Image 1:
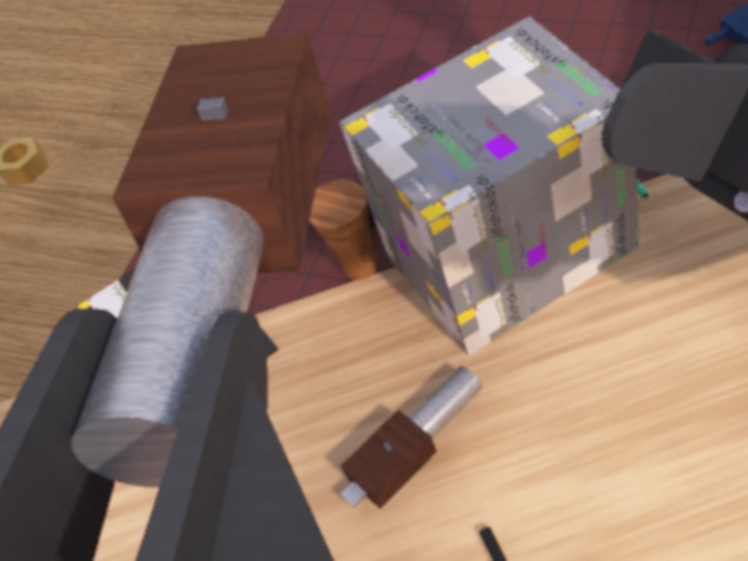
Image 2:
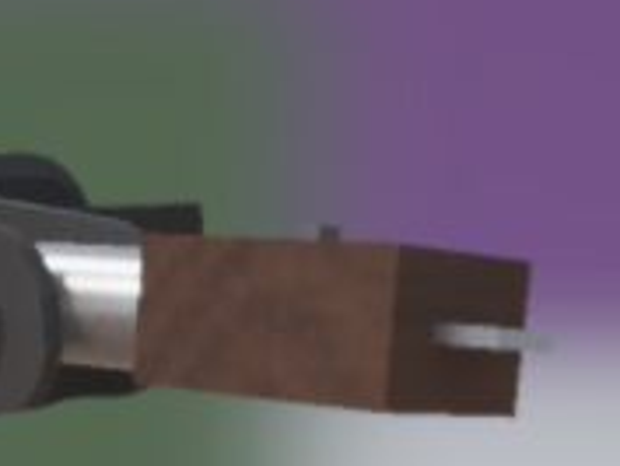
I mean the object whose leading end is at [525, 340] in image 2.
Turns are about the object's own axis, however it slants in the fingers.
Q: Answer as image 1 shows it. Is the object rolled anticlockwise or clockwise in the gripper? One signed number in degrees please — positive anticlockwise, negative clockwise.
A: 8

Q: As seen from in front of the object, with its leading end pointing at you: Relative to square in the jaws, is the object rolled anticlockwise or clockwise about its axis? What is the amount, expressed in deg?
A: 8° clockwise
